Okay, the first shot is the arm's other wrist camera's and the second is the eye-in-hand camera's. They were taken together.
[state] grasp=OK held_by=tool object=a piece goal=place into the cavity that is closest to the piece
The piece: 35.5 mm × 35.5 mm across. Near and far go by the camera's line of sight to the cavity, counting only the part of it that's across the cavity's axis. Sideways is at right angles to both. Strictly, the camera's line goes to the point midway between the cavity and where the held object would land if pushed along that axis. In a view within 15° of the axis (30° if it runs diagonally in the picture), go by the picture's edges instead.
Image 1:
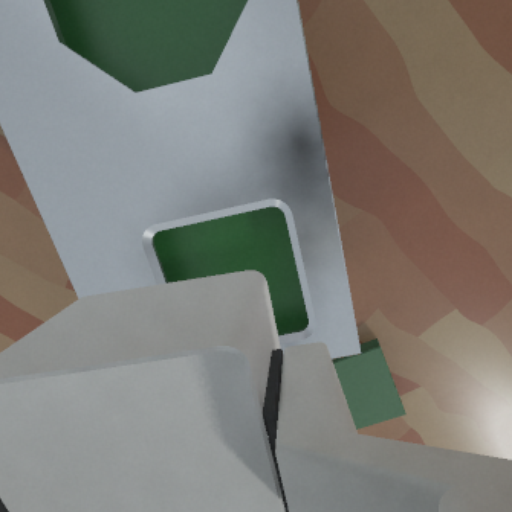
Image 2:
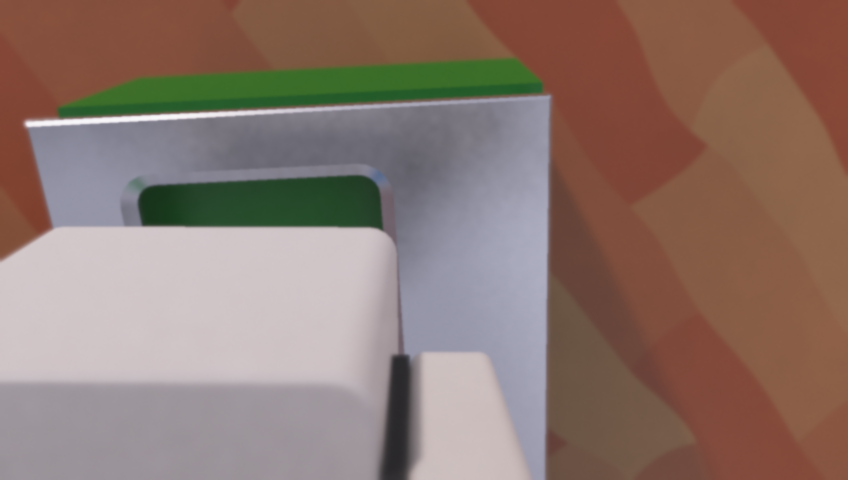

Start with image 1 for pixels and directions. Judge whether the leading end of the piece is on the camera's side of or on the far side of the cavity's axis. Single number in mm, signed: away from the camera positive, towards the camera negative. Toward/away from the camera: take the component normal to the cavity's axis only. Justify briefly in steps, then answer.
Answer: Image 1: leading end at (193, 366), cavity at (232, 285)
Image 2: leading end at (233, 383), cavity at (269, 295)
Let g be the gap along the axis, d the offset away from image 1's camera, and s the offset to the right in image 1
s ≈ 0.8 mm
In image 1 it looks 17.8 mm out along the axis: 0.35 g + 0.94 d - 0.01 s = 17.8
In image 2 it looks 10.0 mm out along the axis: 0.47 g - 0.87 d - 0.18 s = 10.0
Solving: g = 33.5 mm, d = 6.5 mm
Answer: 6.5
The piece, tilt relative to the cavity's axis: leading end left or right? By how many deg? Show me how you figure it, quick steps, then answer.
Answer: Leading end at (193, 366)
20 mm back along its center line: (159, 438)
If it were straight, that would be at (157, 435)
The difference has a component of 3.2 px right
At about 6.89 px/mm, that's 3.2 / 6.89 = 0.5 mm
Its back end leans asin(0.5 / 20) = 1° that way, so its leading end points left
Answer: Left, 1°
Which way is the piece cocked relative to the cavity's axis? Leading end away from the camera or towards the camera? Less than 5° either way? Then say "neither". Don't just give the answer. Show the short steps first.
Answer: If it were straight, the piece would be seen about 34° from end-on
It's seen about 34° from end-on
Its back end leans 34 - 34 = 0°
Answer: neither
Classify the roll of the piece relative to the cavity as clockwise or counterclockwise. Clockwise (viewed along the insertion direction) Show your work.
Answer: Across its leading end, its midline runs from (108, 379) to (279, 353)
Matched to the cavity, that would run from (109, 383) to (279, 350)
So it's rolled about 3° clockwise
Answer: Clockwise
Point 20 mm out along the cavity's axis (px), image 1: (217, 312)
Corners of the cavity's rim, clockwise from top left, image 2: (129, 188), (378, 176), (394, 391), (173, 401)
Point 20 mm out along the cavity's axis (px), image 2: (237, 362)
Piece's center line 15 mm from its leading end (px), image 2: (188, 472)
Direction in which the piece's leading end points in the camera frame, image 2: [0.01, -0.33, 0.94]
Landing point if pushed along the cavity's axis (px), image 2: (289, 262)
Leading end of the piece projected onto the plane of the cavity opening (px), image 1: (225, 305)
